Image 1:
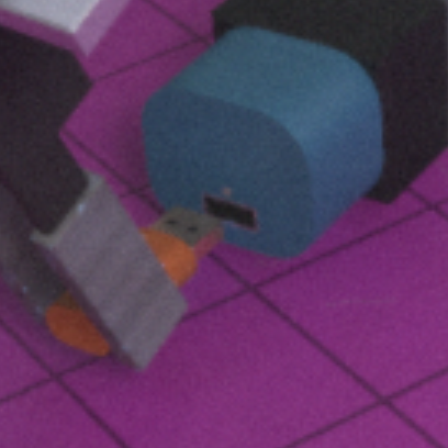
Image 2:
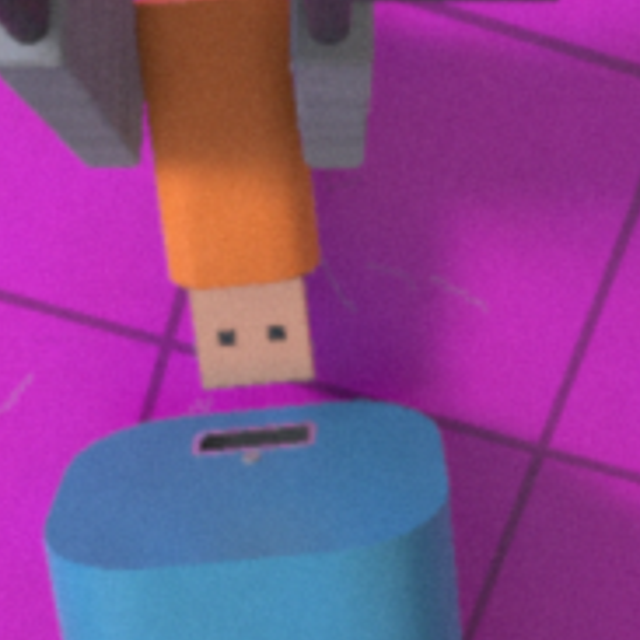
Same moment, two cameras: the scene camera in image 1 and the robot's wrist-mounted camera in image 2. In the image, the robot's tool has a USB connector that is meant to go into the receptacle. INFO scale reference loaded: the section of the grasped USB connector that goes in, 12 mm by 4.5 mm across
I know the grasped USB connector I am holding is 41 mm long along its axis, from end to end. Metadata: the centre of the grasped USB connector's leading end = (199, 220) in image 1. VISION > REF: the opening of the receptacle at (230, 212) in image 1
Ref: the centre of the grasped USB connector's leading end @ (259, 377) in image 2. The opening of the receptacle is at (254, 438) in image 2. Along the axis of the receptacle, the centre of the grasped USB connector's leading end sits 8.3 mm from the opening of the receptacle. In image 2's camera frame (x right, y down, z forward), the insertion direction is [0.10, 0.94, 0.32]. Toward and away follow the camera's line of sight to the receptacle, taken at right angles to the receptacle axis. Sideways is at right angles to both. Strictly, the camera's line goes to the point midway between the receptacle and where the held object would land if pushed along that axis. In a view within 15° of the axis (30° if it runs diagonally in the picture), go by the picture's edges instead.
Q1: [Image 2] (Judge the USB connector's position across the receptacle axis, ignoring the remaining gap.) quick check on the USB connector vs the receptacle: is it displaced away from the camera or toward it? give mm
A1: toward the camera, 2.7 mm
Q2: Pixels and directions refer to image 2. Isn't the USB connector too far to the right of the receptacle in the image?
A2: Yes
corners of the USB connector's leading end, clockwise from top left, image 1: (174, 203), (223, 219), (224, 237), (176, 222)
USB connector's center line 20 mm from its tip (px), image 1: (142, 272)
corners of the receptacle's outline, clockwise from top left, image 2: (201, 434), (309, 424), (308, 442), (197, 453)
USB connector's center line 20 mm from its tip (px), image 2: (236, 199)
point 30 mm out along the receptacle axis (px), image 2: (219, 179)
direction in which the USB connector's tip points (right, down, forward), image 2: [0.10, 0.94, 0.32]
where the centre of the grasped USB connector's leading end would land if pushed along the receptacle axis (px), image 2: (268, 446)
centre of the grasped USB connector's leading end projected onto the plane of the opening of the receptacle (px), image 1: (222, 200)
